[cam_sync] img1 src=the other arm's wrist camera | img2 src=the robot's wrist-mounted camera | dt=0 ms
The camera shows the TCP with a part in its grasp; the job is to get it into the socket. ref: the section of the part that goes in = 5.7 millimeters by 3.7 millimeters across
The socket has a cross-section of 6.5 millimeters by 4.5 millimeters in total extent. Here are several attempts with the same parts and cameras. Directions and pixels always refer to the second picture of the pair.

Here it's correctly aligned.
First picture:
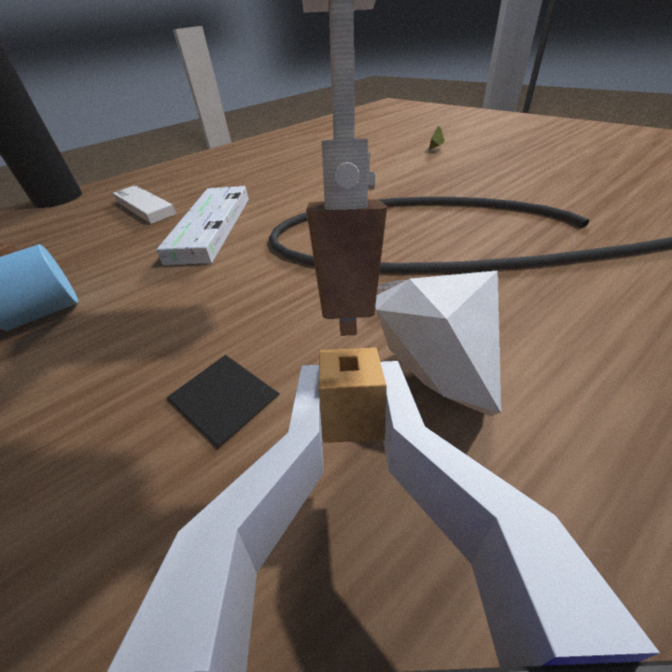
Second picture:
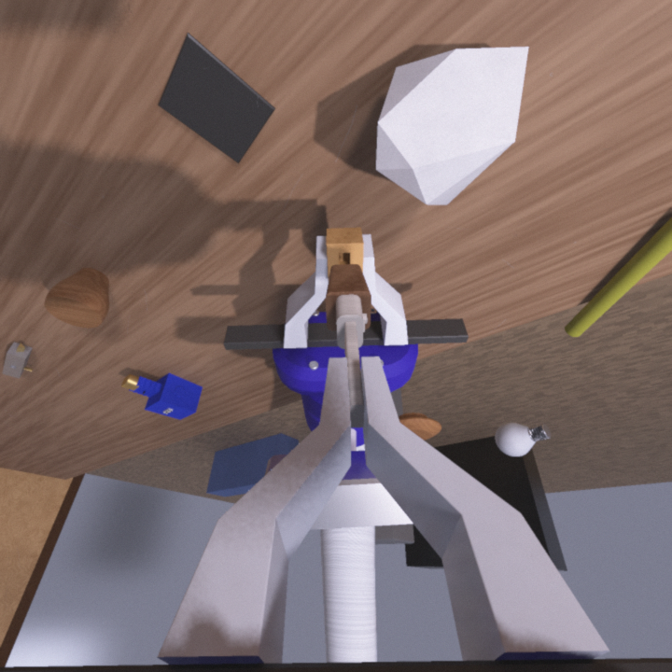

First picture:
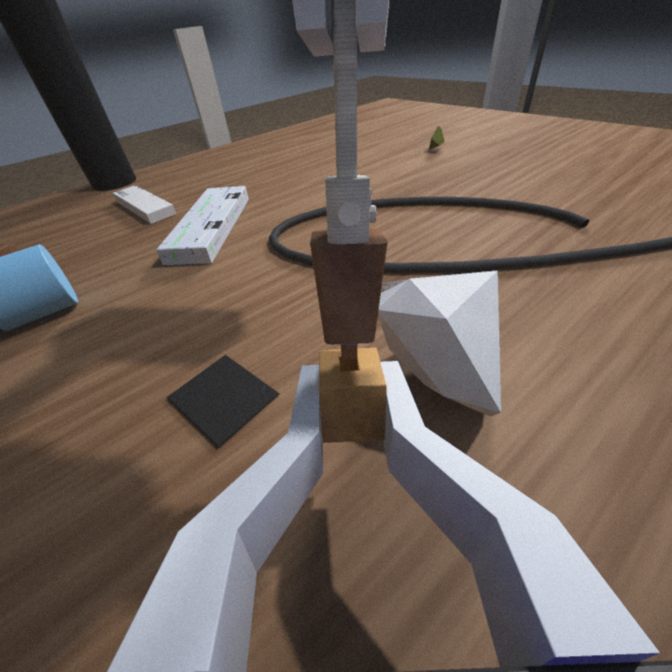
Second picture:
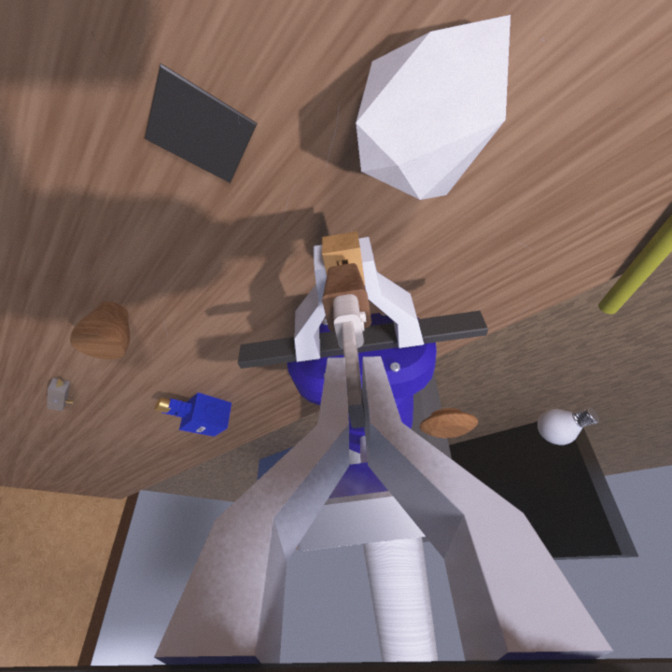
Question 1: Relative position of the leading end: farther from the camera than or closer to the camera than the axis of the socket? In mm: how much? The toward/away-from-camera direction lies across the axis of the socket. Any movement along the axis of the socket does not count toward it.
0.0 mm

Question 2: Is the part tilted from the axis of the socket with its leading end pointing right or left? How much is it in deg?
left, 0.4°

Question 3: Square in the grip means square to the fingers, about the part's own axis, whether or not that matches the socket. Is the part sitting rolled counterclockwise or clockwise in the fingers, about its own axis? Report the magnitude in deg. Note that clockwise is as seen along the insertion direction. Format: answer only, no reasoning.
counterclockwise, 7.9°

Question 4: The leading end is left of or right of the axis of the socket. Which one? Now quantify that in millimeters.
right, 0.1 mm

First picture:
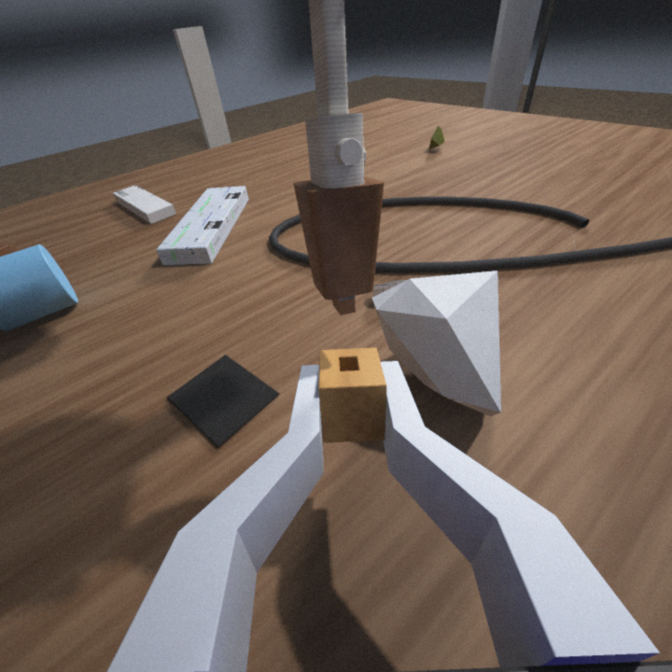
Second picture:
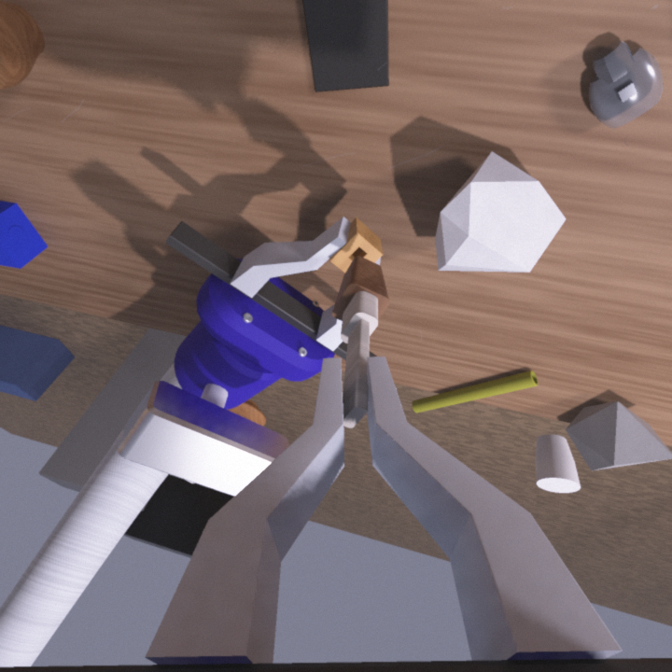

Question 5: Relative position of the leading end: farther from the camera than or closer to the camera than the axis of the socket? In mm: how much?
closer, 2.6 mm

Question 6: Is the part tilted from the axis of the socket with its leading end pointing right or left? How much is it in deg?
right, 4.0°

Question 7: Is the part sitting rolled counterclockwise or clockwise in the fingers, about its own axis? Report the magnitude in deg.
clockwise, 26.8°

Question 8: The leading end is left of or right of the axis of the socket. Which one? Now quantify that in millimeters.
right, 1.8 mm

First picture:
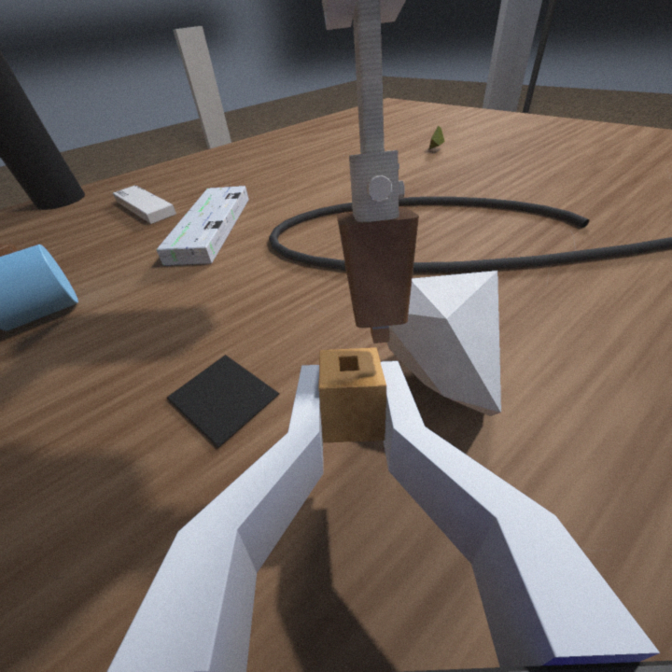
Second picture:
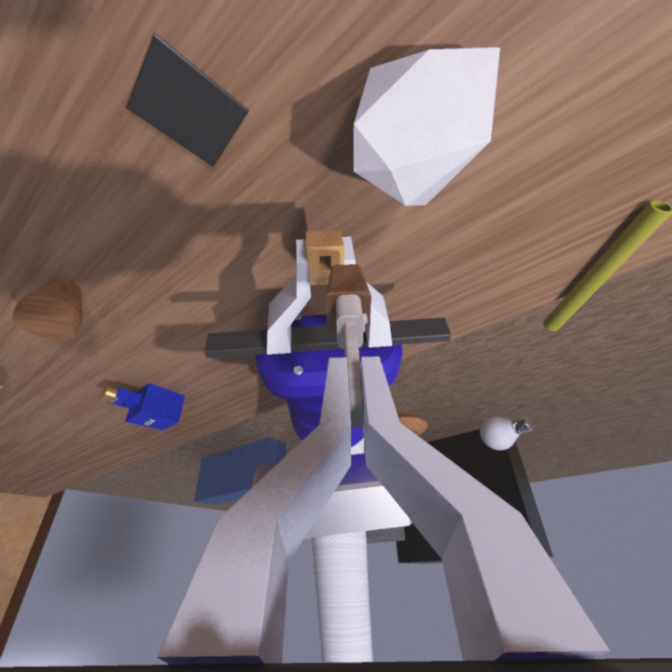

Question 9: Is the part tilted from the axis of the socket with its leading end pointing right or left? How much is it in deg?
right, 3.4°

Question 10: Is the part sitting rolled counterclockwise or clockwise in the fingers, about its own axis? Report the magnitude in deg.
0.0°

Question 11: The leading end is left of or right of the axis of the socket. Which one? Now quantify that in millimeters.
right, 7.4 mm

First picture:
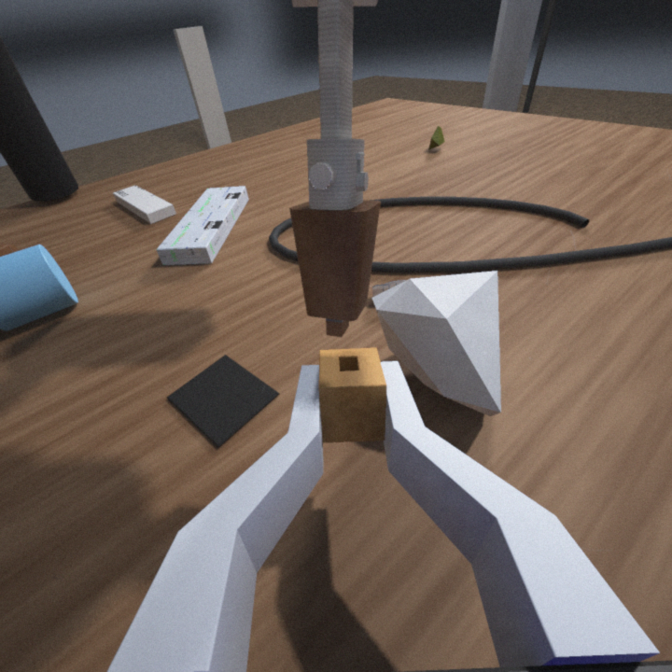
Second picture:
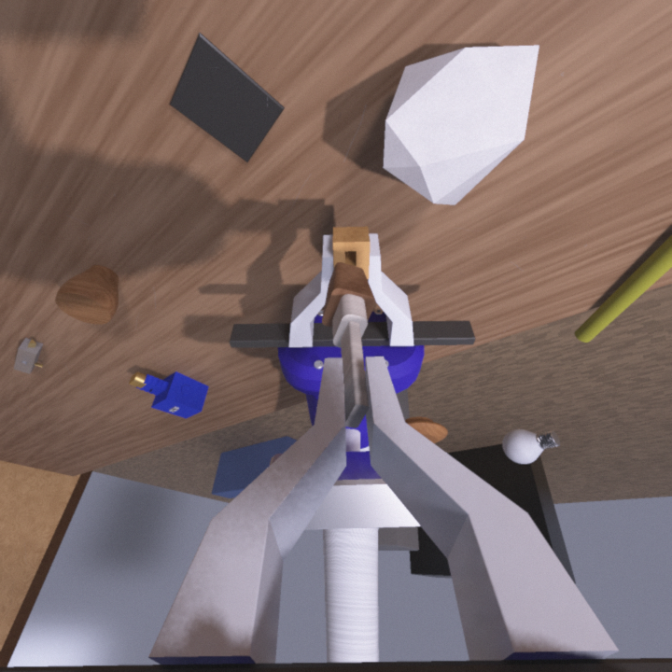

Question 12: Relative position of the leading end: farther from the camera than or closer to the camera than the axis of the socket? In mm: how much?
farther, 0.5 mm

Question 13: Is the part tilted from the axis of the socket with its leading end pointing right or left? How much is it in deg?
left, 1.6°

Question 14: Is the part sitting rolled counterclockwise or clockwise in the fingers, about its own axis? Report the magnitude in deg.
clockwise, 19.5°

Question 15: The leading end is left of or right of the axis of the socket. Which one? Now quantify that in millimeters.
left, 2.3 mm
